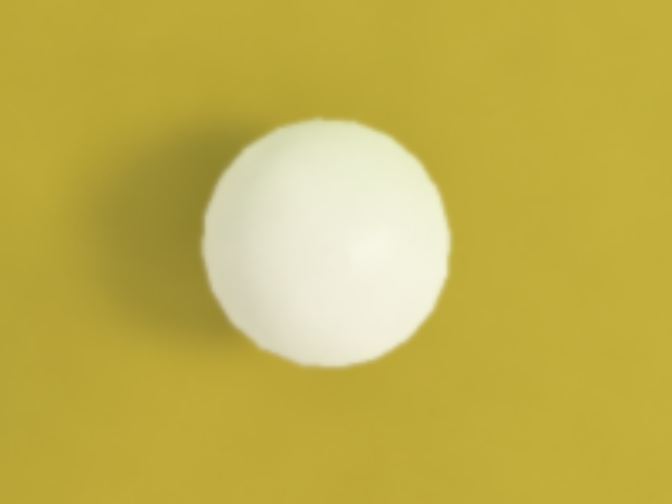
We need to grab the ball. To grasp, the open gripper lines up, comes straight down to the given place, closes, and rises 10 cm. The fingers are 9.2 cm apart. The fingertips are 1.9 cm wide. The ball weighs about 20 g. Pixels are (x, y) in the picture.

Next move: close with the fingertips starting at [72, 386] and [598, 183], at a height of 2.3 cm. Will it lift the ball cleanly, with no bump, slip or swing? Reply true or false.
true
